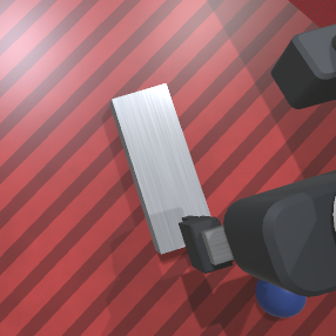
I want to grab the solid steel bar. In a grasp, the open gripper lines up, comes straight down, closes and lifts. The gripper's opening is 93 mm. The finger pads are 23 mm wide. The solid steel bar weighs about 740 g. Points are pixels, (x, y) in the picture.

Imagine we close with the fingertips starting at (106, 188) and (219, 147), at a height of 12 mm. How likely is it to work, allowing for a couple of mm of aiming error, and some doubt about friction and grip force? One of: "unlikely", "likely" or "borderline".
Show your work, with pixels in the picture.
Way in: clear.
The fingers overlap it by 6 mm from their tips.
Width at the pads: 44 mm
Once gripped, the pads press on it head-on.
Weight: about 740 g
Center of mass: (161, 167), 1 mm horizontally from the middle of where it's gripped
The pads can hold that.
Answer: likely
